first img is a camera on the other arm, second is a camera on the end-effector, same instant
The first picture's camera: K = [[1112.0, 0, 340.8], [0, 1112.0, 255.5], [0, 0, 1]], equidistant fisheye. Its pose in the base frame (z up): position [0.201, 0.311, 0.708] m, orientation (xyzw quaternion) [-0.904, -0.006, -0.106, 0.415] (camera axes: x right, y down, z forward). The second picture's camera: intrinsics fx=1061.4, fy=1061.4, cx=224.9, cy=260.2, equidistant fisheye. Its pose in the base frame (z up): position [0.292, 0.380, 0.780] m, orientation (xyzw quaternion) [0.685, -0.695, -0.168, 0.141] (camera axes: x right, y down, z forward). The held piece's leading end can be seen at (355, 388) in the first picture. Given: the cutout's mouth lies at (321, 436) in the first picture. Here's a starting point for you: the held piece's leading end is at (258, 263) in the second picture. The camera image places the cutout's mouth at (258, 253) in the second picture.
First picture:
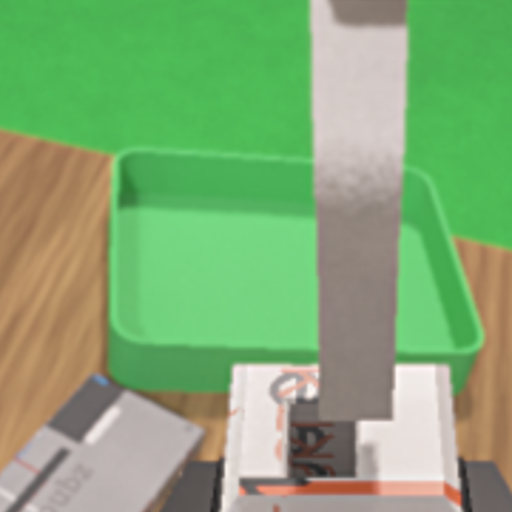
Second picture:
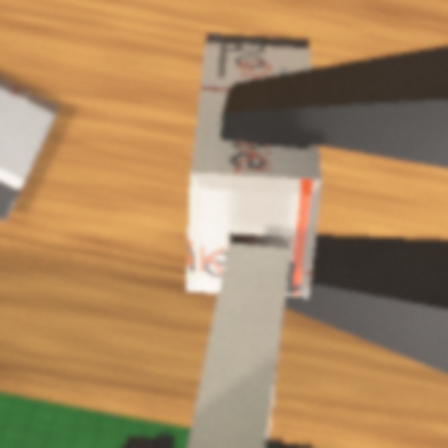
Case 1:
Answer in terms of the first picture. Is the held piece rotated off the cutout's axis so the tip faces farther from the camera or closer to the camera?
Closer
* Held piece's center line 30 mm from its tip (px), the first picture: (357, 105)
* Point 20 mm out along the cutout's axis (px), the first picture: (318, 287)
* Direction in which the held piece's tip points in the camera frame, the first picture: [0.00, 0.81, 0.59]
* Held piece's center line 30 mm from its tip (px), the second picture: (236, 398)
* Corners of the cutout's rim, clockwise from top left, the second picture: (229, 234), (290, 237), (286, 272), (227, 269)
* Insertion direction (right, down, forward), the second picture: [0.03, -0.60, 0.80]
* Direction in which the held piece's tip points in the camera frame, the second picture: [0.12, -0.59, 0.80]
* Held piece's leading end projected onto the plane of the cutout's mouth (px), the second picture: (258, 237)
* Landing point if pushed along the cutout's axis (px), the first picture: (354, 434)
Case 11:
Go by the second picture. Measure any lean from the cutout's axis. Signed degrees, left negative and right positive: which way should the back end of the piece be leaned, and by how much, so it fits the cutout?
+5.1°
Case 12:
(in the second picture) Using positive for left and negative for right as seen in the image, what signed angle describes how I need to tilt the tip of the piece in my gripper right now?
5.1°
